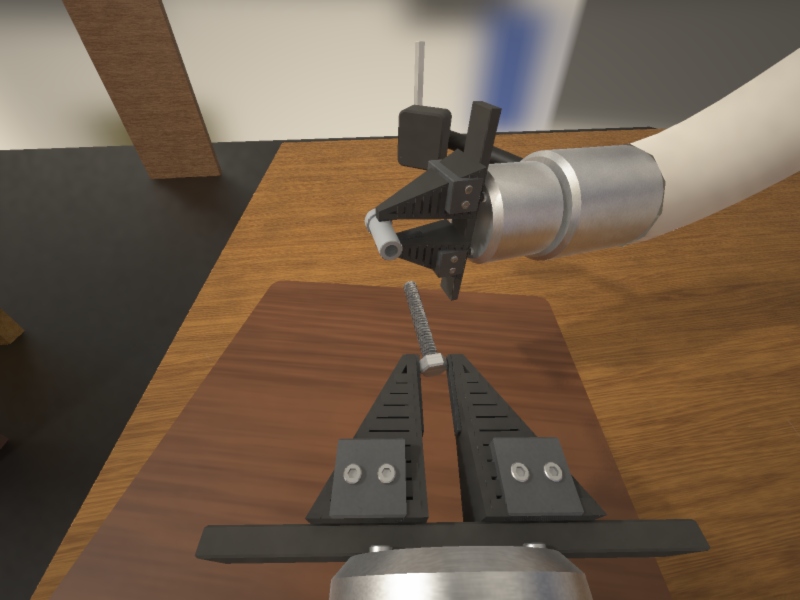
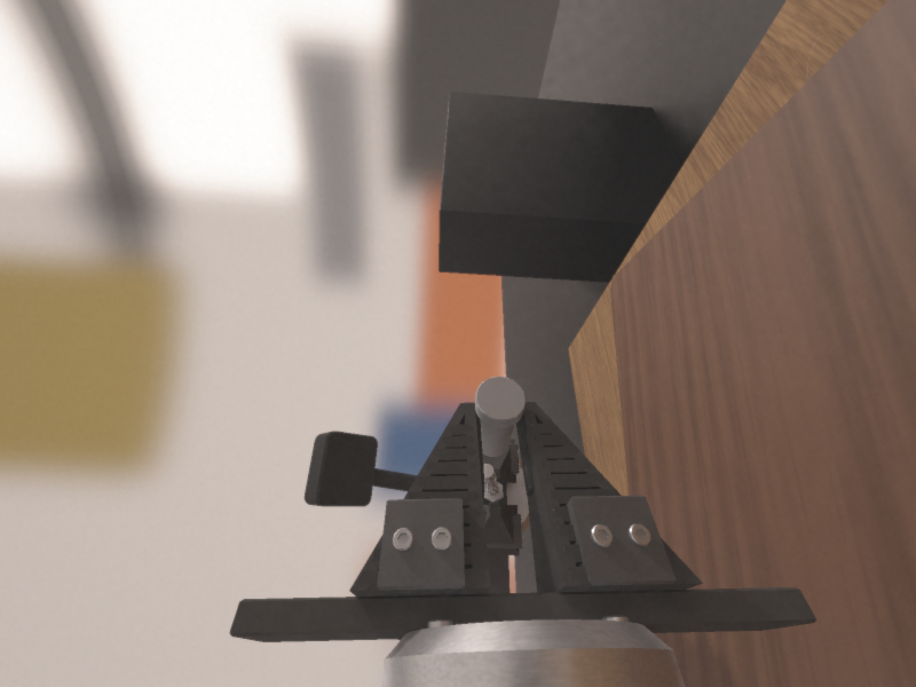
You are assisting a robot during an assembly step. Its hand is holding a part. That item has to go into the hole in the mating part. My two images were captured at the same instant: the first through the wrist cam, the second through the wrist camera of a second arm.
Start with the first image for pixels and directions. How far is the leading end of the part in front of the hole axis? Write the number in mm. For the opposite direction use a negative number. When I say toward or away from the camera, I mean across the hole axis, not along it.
-0.5
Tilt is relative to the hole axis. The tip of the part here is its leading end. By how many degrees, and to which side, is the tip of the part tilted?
6.4° to the right
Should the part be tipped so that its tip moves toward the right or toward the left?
Its tip should move toward the left.
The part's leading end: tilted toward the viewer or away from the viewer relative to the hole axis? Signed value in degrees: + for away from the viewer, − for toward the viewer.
-7.0
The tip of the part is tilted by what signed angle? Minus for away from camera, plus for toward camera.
+7.0°
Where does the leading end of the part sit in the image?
(409, 285)
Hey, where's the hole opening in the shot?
(391, 250)
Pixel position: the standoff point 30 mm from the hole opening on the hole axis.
(408, 289)
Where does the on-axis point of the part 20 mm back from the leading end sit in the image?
(420, 322)
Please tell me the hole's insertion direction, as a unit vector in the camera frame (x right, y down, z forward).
[-0.26, -0.65, 0.71]
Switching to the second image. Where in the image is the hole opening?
(492, 441)
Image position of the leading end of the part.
(487, 470)
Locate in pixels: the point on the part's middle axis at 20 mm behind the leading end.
(490, 482)
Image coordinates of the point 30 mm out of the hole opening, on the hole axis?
(486, 469)
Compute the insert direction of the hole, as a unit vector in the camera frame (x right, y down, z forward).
[0.00, -0.62, -0.79]
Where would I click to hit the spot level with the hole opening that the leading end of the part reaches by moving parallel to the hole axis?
(492, 444)
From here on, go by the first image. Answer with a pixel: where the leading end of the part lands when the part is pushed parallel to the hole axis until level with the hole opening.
(393, 250)
